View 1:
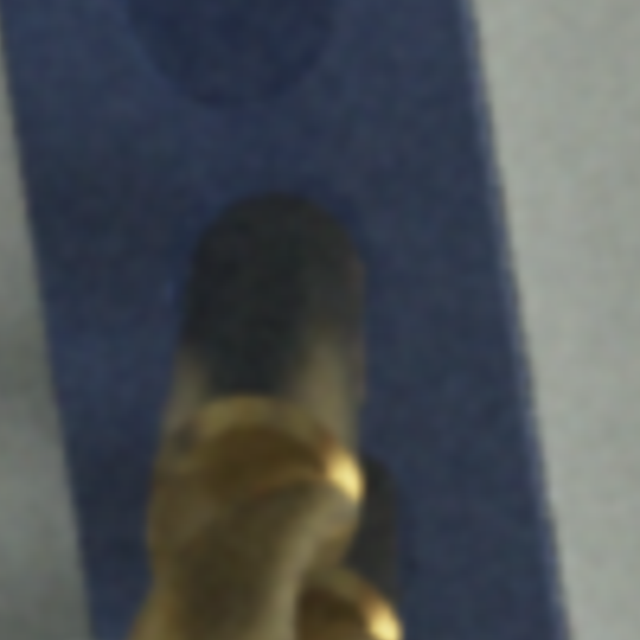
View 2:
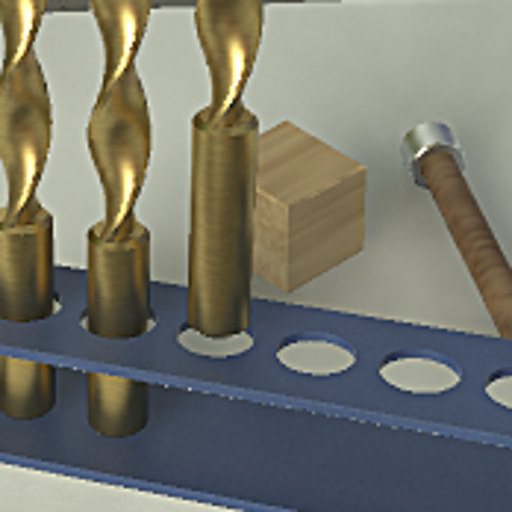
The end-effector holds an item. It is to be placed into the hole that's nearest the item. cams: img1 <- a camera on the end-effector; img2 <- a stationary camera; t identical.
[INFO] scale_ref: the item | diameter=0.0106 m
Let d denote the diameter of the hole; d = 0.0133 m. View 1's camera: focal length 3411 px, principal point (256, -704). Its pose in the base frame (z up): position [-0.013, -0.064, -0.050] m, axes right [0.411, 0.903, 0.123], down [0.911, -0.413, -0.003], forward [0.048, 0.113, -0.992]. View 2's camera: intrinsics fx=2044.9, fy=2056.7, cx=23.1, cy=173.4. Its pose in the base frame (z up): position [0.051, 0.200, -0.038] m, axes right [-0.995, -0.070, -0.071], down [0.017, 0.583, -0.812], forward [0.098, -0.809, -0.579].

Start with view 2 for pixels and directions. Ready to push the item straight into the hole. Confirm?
Yes. It's lined up and straight, so guide it straight in.
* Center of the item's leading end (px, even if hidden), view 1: (276, 273)
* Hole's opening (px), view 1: (270, 272)
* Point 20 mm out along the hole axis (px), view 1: (258, 380)
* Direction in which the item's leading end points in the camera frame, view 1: [0.04, -0.02, 1.00]
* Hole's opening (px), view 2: (215, 335)
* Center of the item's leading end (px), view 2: (218, 325)
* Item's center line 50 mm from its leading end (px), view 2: (227, 49)
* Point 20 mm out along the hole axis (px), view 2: (218, 229)
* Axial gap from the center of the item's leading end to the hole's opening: 2.3 mm
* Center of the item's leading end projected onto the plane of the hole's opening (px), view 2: (218, 337)
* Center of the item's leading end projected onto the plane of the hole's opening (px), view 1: (277, 261)
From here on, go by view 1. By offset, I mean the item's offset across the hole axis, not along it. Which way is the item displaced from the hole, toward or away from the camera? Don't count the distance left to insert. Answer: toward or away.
toward
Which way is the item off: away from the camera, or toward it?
toward
